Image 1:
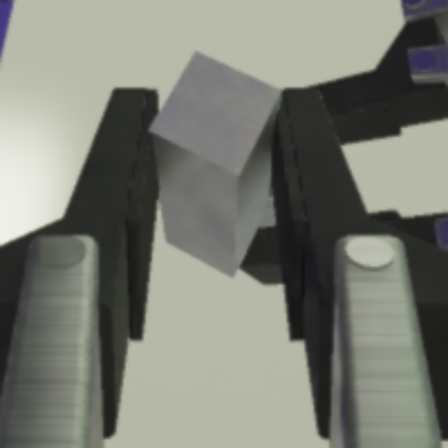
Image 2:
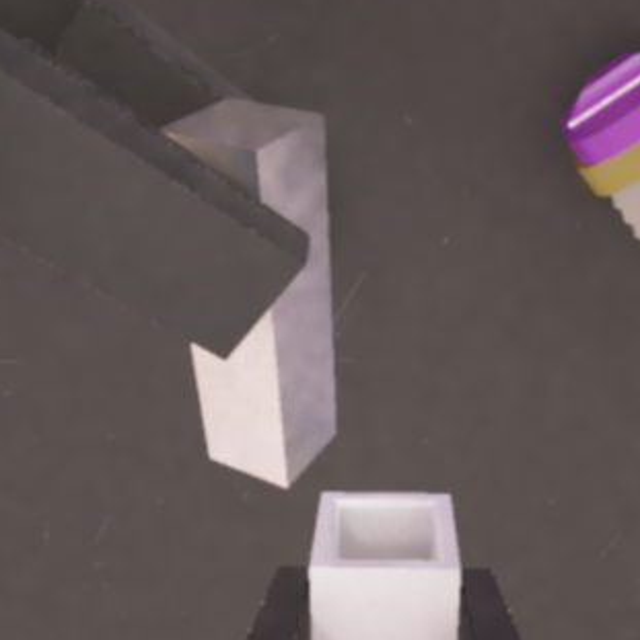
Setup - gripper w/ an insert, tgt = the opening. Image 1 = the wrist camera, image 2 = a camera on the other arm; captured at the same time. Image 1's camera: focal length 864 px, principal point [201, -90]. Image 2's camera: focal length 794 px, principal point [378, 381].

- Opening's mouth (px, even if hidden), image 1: [245, 159]
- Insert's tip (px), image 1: [216, 225]
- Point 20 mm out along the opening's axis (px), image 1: [219, 117]
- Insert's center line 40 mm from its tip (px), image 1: [216, 131]
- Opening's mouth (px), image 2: [385, 527]
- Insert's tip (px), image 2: [274, 445]
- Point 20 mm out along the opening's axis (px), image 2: [386, 403]
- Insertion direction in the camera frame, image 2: [-0.01, 0.93, 0.37]
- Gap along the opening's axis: 11.9 mm
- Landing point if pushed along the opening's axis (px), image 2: [277, 516]
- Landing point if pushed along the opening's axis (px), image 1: [232, 245]

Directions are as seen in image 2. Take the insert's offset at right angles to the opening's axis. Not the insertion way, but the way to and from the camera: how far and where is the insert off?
4.1 mm too far from the camera

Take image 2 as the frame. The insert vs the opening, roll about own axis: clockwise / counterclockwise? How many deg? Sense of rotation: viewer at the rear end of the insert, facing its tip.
Clockwise, 27 degrees

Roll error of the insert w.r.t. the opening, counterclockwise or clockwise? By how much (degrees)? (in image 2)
Clockwise, 27 degrees

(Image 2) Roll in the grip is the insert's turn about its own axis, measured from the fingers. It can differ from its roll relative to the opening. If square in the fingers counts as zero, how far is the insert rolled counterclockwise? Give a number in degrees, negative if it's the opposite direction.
-27

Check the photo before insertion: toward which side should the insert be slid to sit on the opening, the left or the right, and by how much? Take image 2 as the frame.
The right, 16.0 mm

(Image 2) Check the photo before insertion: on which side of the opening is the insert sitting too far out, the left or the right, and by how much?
The left, 16.0 mm

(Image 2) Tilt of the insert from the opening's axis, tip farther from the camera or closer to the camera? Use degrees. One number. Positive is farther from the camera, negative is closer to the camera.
15

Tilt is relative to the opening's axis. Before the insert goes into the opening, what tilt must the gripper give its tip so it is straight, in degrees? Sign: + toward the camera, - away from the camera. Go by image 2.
+15°
